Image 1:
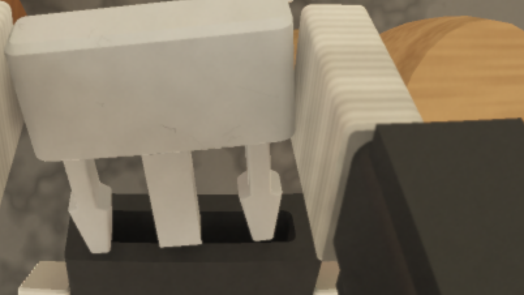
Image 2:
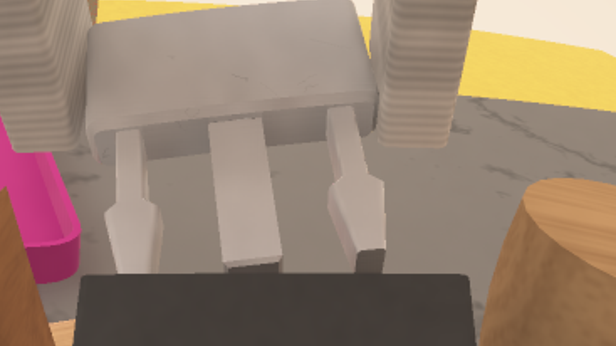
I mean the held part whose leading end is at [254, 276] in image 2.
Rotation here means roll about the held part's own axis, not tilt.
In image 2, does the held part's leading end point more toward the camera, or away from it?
Toward
